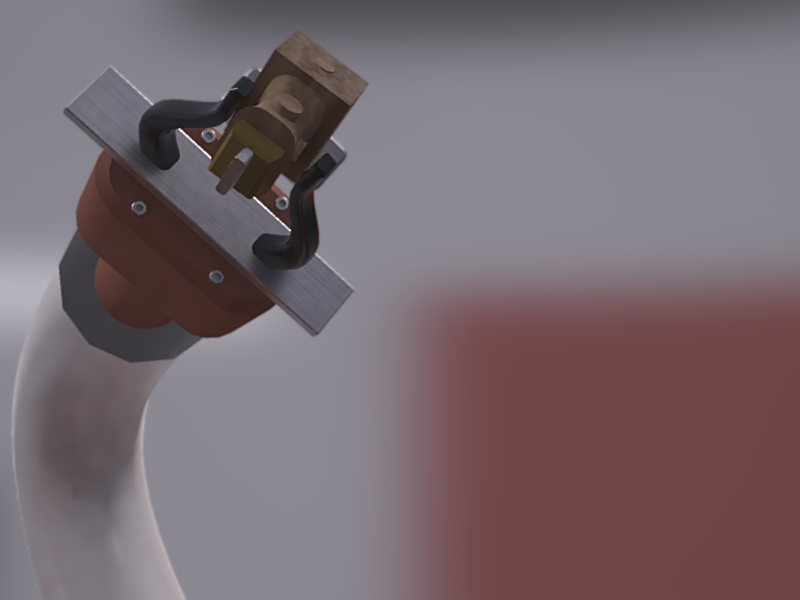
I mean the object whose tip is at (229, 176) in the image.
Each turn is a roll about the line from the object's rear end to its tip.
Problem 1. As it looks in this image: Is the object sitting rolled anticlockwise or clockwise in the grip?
anticlockwise
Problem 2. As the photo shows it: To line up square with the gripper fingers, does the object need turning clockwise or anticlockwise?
clockwise
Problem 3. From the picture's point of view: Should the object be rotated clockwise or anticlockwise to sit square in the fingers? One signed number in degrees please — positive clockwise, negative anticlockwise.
8
